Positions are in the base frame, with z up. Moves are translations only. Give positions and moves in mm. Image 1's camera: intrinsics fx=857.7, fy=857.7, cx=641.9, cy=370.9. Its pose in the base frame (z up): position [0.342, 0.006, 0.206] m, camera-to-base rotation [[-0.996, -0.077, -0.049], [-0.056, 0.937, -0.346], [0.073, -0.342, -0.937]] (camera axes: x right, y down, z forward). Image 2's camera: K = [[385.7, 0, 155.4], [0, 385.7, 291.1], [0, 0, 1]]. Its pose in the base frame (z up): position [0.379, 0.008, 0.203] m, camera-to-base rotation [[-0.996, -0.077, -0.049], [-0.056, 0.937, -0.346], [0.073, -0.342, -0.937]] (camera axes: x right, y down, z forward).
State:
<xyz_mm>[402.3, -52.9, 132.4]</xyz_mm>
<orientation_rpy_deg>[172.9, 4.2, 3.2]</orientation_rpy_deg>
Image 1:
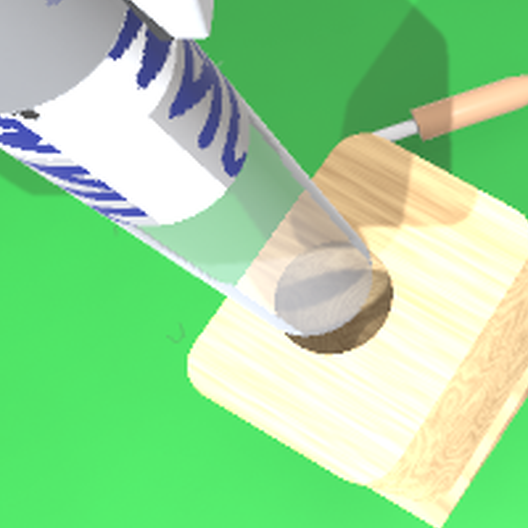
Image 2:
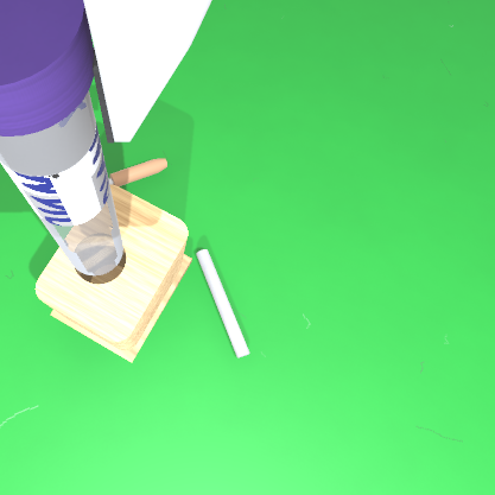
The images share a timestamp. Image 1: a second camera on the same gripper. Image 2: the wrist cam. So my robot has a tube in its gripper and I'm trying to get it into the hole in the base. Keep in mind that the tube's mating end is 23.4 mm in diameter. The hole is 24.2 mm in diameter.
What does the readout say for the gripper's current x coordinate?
402.3 mm

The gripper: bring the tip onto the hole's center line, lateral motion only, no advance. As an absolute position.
[402.3, -52.8, 132.4]
